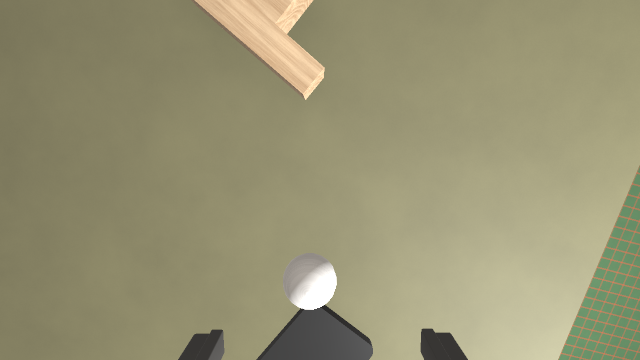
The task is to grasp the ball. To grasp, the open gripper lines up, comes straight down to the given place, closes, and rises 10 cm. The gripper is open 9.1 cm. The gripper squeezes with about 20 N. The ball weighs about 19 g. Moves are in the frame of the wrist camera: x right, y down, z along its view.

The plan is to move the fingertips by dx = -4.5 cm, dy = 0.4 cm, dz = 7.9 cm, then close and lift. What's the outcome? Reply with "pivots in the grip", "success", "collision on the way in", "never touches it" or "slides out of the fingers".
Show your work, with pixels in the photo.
Open fingertips: (197, 287) and (322, 287)
Their height above the table: 2.4 cm
Way in: a finger hits the ball at (323, 289).
Answer: collision on the way in

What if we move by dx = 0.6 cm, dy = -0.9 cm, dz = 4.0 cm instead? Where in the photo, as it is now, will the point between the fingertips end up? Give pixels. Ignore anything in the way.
(331, 289)

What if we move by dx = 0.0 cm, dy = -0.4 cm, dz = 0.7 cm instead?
(322, 324)

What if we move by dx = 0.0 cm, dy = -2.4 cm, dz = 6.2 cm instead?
(321, 255)
